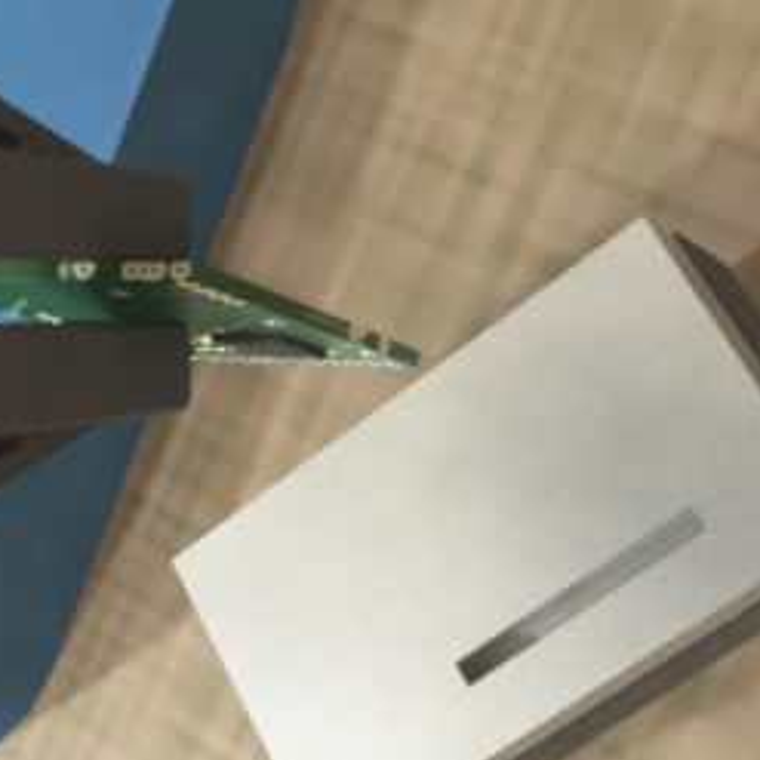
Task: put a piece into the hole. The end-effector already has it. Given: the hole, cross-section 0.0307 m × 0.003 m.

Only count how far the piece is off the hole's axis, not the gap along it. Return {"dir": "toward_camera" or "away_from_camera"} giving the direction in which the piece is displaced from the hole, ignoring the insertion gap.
{"dir": "away_from_camera"}

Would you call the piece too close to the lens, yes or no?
No

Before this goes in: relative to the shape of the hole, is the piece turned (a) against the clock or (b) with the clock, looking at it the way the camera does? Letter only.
b

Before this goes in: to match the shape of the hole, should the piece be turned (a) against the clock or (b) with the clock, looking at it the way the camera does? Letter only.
a

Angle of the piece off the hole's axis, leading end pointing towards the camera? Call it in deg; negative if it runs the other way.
2

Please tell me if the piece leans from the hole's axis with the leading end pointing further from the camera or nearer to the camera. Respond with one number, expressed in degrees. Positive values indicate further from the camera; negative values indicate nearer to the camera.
-2

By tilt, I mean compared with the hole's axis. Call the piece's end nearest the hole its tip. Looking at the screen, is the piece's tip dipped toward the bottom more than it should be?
Yes
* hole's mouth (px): [577, 598]
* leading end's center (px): [284, 355]
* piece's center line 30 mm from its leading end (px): [103, 293]
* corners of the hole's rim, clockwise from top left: [454, 662], [691, 504], [707, 529], [468, 687]
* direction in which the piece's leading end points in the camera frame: [0.45, 0.20, 0.87]
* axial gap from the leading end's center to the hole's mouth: 26.5 mm
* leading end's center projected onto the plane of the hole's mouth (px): [398, 384]
